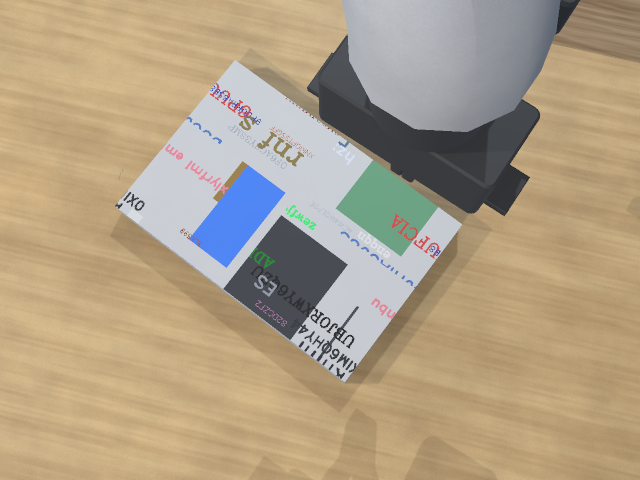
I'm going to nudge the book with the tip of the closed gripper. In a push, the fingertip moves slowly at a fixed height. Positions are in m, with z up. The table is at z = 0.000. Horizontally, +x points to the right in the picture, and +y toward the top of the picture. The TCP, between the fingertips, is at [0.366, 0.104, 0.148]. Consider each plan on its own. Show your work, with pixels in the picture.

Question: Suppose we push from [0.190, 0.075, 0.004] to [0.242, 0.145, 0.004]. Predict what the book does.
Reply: Center of mass: [288, 218]
Path: [137, 264] to [214, 169]
Looking along the push, its line passes 0.065 m left of the center of mass.
Pushing on the left turns it clockwise.
Answer: It slides, and turns clockwise by about 25° (seen from above).

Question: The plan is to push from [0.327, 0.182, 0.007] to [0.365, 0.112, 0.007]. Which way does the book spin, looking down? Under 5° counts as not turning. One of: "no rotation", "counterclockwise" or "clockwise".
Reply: Center of mass: [288, 218]
Path: [333, 117] to [387, 212]
Looking along the push, its line passes 0.063 m left of the center of mass.
Pushing on the left turns it clockwise.
Answer: clockwise

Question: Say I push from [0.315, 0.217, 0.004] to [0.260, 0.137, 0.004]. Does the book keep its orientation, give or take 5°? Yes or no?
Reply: Center of mass: [288, 218]
Path: [316, 72] to [239, 179]
Looking along the push, its line passes 0.047 m right of the center of mass.
Pushing on the right turns it counterclockwise.
Answer: No
